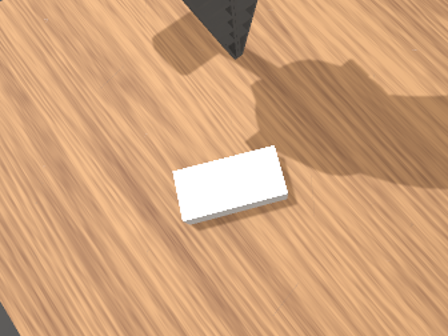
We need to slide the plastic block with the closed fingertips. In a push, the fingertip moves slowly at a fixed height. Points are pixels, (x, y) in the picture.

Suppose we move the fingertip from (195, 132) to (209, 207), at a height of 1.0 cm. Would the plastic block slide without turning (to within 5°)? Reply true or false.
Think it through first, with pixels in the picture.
In the picture, it goes mostly down.
The center of mass is at (231, 185).
The push's line passes left of the center of mass.
Pushing down, left of the center of mass, turns it counterclockwise.
Answer: false
